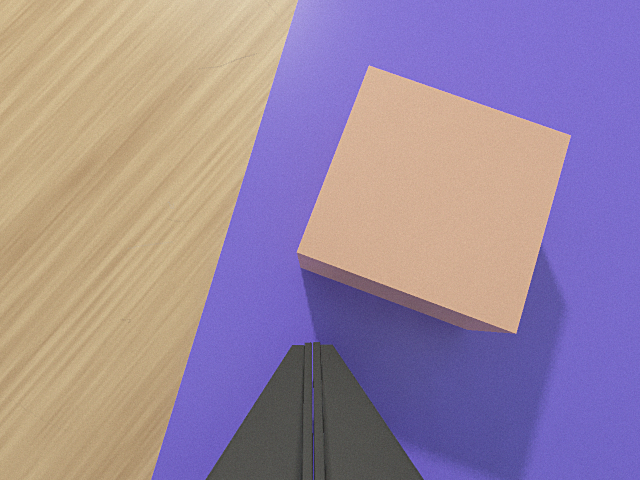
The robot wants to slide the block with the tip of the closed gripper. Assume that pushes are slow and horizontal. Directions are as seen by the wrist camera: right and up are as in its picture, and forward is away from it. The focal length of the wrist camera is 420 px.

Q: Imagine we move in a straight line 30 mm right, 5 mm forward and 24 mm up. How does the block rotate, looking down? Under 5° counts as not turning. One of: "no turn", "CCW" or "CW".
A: CCW
